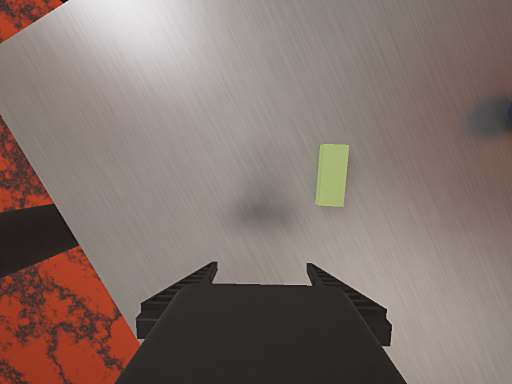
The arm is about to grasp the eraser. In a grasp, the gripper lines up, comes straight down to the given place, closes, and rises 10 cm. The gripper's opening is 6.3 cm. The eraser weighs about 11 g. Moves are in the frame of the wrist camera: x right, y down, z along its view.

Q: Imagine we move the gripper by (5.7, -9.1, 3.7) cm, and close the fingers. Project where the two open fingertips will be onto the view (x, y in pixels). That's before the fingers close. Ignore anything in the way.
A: (288, 148) and (360, 148)

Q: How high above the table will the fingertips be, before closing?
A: 0.5 cm

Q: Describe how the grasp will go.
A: It's held firmly, and lifts cleanly.
